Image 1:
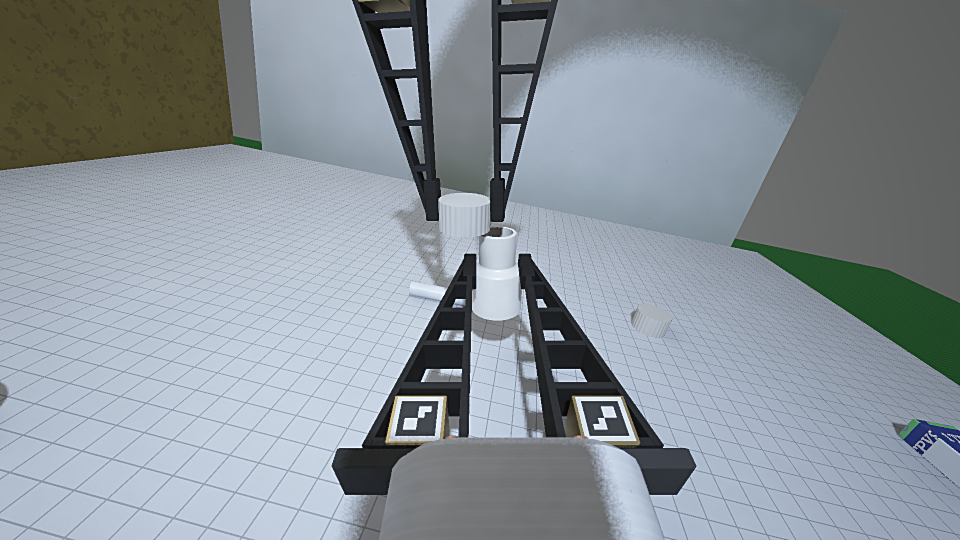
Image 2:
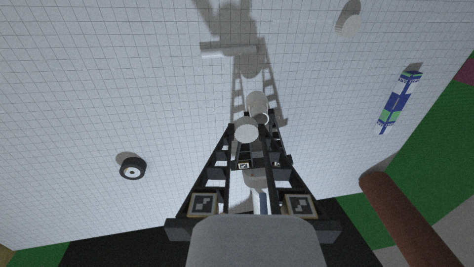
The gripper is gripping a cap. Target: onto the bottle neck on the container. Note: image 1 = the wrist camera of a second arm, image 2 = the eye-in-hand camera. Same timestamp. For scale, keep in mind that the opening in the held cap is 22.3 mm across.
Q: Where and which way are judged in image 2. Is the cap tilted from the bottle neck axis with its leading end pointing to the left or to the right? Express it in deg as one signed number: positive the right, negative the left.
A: -2
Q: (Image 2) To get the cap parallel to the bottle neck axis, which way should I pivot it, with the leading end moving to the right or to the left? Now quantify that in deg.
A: Right, 2 degrees
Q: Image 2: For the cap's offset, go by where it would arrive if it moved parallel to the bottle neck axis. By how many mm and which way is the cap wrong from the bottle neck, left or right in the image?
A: 17.9 mm left
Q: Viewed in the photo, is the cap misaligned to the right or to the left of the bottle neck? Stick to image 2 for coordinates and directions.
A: Left
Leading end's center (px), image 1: [464, 228]
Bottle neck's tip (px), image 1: [497, 232]
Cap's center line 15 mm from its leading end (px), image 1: [464, 200]
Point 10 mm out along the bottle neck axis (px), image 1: [498, 214]
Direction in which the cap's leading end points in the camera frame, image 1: [-0.03, 0.89, 0.45]
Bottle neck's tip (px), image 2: [260, 119]
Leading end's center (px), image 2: [245, 125]
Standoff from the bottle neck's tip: 3.4 mm
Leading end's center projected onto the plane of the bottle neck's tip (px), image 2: [245, 124]
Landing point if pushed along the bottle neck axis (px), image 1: [464, 234]
